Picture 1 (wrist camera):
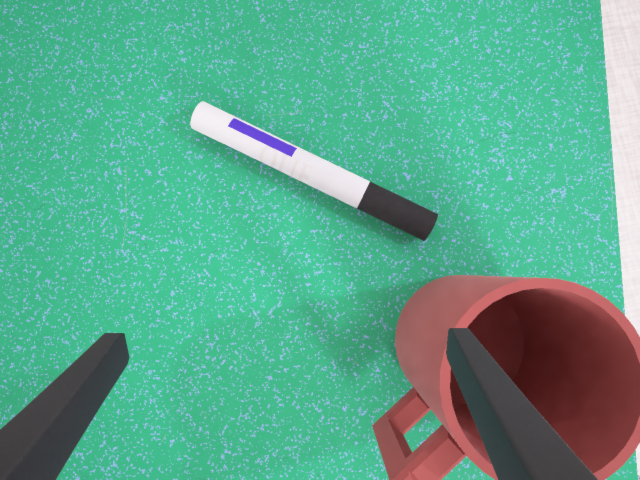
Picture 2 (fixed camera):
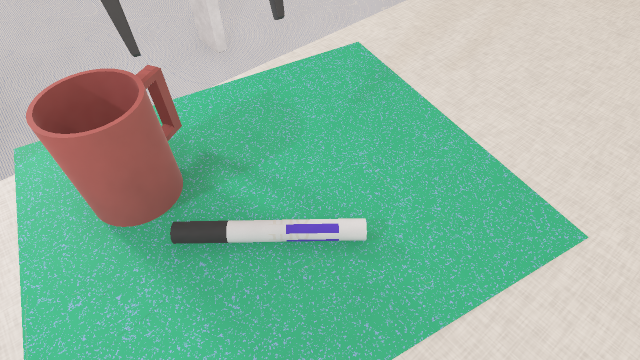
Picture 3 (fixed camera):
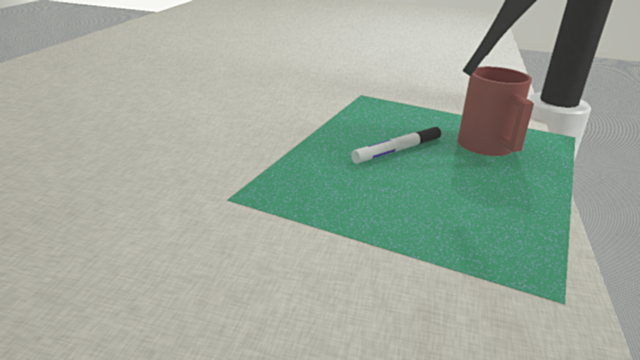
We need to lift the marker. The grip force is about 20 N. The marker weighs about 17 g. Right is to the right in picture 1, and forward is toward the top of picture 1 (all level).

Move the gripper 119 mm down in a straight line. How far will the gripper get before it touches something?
About 45 mm
